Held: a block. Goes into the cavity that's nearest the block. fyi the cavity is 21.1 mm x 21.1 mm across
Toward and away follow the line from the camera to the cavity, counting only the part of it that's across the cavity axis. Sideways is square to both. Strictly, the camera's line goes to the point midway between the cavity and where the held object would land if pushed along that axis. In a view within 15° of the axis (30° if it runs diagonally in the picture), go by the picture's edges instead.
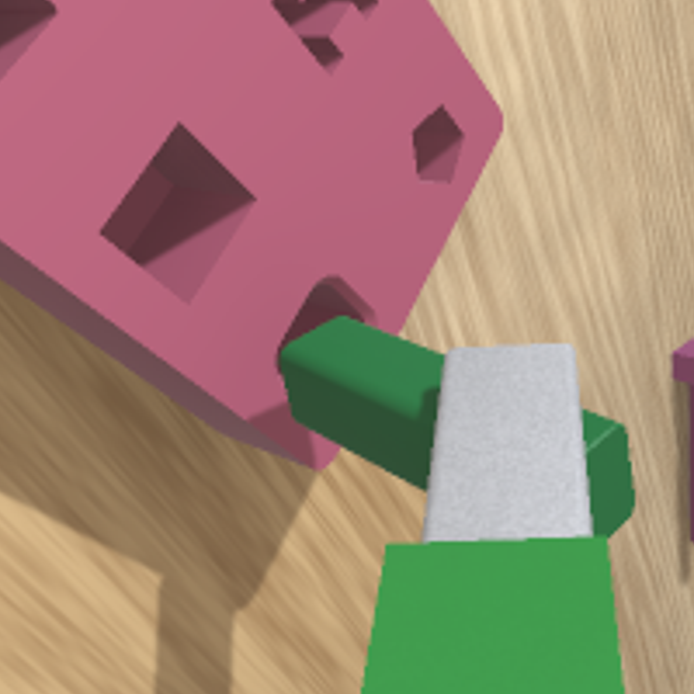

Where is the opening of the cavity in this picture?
x=329, y=345

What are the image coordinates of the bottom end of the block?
x=320, y=368

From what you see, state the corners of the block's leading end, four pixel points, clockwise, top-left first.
x=277, y=350, x=345, y=312, x=360, y=384, x=294, y=425

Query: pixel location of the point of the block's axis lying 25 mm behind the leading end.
x=407, y=408

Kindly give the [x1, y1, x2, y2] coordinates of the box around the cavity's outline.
[274, 275, 378, 414]

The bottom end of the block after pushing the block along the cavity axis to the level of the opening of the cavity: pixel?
x=276, y=355

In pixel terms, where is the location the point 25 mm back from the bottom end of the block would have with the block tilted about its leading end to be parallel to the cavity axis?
x=422, y=398

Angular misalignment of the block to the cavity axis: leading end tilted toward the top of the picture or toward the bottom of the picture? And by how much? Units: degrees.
Up, 5°

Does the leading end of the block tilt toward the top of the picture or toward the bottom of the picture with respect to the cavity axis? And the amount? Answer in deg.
Up, 5°

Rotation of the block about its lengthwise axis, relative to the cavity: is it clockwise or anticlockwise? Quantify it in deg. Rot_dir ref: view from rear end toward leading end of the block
Clockwise, 33°

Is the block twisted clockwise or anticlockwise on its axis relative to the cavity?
Clockwise

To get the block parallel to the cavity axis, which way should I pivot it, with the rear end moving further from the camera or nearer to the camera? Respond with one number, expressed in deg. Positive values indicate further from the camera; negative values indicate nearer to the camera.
7

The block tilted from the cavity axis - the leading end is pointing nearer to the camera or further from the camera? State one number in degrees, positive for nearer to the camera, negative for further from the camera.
-7

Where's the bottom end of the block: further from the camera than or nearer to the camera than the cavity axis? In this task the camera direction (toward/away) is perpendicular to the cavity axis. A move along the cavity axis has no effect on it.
Nearer

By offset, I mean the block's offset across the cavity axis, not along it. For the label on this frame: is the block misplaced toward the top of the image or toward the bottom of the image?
Bottom
